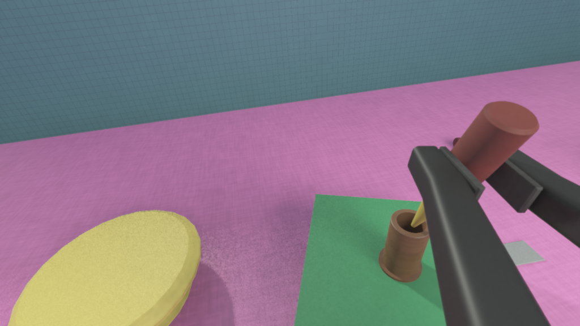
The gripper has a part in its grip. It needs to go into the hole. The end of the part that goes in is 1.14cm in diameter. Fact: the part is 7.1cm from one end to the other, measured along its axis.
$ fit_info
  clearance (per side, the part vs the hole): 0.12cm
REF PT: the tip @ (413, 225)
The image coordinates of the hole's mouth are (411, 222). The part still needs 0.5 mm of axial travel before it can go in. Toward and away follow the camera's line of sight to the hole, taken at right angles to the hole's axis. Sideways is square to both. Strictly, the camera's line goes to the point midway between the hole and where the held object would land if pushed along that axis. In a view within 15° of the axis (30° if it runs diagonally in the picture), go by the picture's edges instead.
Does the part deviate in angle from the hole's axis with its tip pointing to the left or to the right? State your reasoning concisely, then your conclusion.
Tip at (413, 225)
50 mm back along its center line: (469, 162)
If it were straight, that would be at (439, 136)
The difference has a component of 35.0 px to the right
At about 3.24 px/mm, that's 35.0 / 3.24 = 10.8 mm
Its tail end leans asin(10.8 / 50) = 12° that way, so its tip points to the left
So: left
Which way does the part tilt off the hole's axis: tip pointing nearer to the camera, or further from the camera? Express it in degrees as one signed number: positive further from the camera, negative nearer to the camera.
13
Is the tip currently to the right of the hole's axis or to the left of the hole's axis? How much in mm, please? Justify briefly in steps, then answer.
Tip at (413, 225), hole at (411, 222)
Gap along the axis ≈ 0.5 mm
Pushed straight in, it lands at (413, 225)
Its miss has a component of 2.9 px to the right
Scale that way ≈ 2.27 px/mm
Offset = 2.9 / 2.27 = 1.3 mm
So: right, 1.3 mm
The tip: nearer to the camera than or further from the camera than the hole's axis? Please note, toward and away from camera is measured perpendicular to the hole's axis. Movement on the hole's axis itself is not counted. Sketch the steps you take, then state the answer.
Tip at (413, 225), hole at (411, 222)
Gap along the axis ≈ 0.5 mm
Pushed straight in, it lands at (413, 225)
Its miss has a component of 2.9 px nearer to the camera
Scale that way ≈ 1.41 px/mm
Offset = 2.9 / 1.41 = 2.1 mm
So: nearer
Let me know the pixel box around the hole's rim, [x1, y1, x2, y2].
[396, 212, 426, 233]
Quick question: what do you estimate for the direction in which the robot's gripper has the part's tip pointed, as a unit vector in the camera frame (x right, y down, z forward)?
[0.00, 0.62, 0.79]
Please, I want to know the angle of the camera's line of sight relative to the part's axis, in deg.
34°
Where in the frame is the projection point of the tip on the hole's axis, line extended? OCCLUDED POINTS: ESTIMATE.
(411, 221)
